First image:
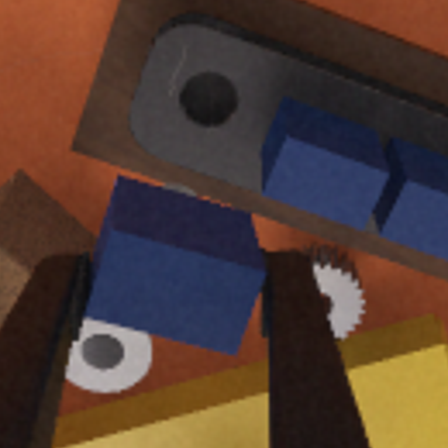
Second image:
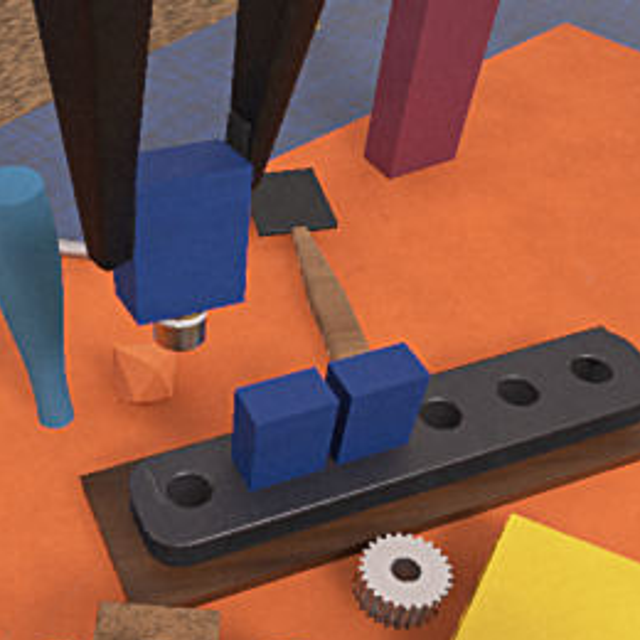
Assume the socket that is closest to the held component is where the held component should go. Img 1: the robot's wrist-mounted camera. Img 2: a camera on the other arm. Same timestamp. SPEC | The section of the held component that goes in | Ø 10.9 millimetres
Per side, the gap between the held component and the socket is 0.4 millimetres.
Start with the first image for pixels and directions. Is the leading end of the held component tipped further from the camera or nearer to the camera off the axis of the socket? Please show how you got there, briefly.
If it were straight, the held component would be seen about 26° from end-on
It's seen about 20° from end-on
Its tail end leans 26 - 20 = 6° nearer to the camera, so its leading end points further from the camera
Final answer: Further
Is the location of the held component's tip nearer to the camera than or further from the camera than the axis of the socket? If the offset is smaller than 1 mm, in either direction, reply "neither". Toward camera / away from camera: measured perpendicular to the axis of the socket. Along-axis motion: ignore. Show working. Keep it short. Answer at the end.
The first image: leading end at [171, 213], socket at [209, 100]
The second image: leading end at [179, 337], socket at [190, 489]
Let g be the gap along the axis, d the offset away from the first image's camera, and s the offset to the right in the first image
s ≈ -3.9 mm
In the first image it looks 19.6 mm out along the axis: 0.33 g + 0.94 d + 0.03 s = 19.6
In the second image it looks 30.5 mm out along the axis: 0.65 g - 0.64 d + 0.41 s = 30.5
Solving: g = 52.0 mm, d = 2.7 mm
Final answer: Further
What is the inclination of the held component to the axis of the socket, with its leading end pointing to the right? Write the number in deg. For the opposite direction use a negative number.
-4
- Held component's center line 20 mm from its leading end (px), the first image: [173, 259]
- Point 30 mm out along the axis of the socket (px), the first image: [202, 152]
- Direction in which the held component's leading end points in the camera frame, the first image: [-0.12, -0.33, 0.94]
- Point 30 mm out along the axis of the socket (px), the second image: [189, 403]
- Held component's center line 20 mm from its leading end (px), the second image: [178, 237]
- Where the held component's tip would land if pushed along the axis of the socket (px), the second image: [183, 502]
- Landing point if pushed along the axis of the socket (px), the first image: [189, 109]
